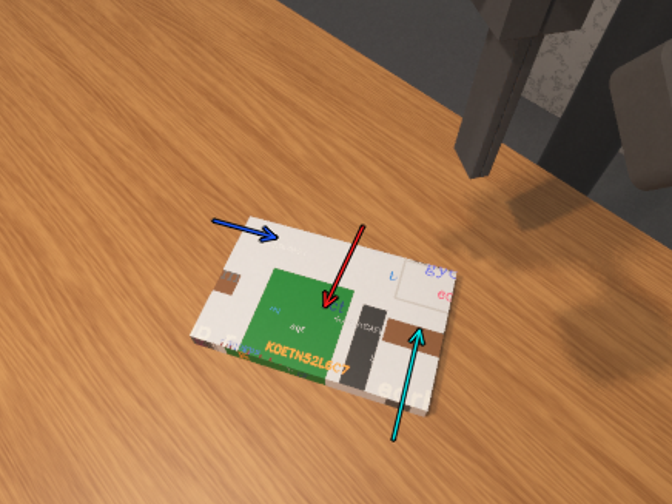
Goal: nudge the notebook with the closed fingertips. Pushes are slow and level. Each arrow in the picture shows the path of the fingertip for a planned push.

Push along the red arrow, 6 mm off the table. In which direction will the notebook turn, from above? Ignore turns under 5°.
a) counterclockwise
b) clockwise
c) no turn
c

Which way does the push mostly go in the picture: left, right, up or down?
down

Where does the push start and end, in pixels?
From (362, 226) to (325, 306)
